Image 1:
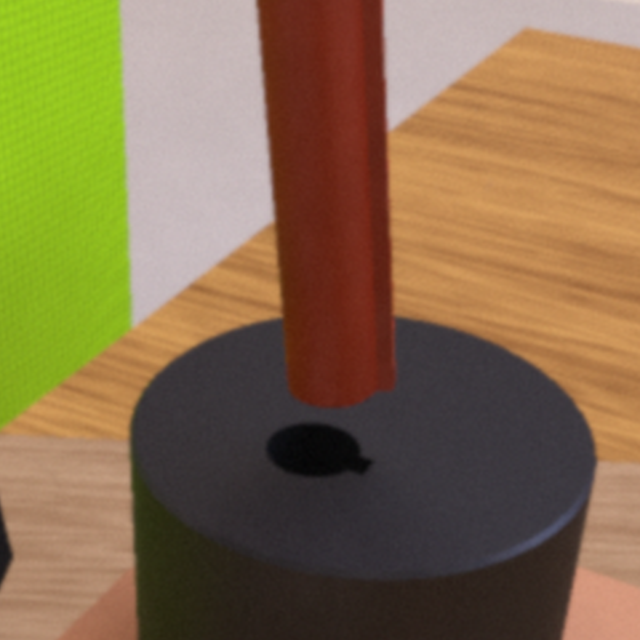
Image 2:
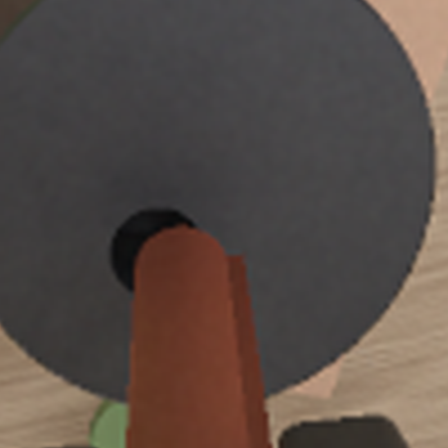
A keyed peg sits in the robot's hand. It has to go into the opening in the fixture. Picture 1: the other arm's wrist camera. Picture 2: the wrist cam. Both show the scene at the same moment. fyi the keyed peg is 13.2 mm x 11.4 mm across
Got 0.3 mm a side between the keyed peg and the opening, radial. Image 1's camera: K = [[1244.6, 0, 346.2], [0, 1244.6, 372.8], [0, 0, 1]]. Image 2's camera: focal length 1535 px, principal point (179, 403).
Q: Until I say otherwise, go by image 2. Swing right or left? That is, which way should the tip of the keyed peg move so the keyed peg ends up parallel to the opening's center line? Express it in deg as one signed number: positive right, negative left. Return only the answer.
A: -6
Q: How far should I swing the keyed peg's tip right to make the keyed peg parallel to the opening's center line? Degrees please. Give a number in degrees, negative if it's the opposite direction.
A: -6
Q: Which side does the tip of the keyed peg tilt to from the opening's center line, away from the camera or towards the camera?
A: Away
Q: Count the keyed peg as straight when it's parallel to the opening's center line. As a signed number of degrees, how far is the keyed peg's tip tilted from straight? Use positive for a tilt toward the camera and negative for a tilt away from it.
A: -3°
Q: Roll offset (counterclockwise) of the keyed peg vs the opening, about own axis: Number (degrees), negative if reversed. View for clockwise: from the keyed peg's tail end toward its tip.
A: +22
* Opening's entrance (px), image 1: (313, 449)
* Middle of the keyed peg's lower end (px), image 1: (334, 385)
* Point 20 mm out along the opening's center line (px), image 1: (320, 310)
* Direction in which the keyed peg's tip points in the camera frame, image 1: [0.05, 0.87, 0.49]
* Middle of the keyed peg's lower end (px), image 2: (182, 271)
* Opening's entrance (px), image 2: (157, 253)
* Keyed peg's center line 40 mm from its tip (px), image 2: (186, 405)
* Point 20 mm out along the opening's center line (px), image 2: (175, 310)
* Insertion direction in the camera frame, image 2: [-0.12, -0.41, 0.90]
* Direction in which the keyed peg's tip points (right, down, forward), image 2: [-0.01, -0.40, 0.92]
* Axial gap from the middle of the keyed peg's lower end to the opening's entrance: 9.3 mm
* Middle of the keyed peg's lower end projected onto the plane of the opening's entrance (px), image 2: (173, 246)
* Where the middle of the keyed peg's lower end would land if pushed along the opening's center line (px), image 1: (330, 447)
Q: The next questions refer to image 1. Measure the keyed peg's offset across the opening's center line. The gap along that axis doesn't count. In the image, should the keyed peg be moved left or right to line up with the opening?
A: Left
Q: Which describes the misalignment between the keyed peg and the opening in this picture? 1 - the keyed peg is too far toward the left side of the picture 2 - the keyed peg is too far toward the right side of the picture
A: 2
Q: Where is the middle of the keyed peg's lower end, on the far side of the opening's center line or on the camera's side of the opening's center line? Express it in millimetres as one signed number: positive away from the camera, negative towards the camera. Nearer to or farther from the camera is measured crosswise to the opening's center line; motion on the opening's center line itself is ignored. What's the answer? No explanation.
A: +0.5
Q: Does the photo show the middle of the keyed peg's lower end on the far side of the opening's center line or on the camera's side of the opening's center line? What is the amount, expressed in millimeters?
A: Far side, 0.5 mm
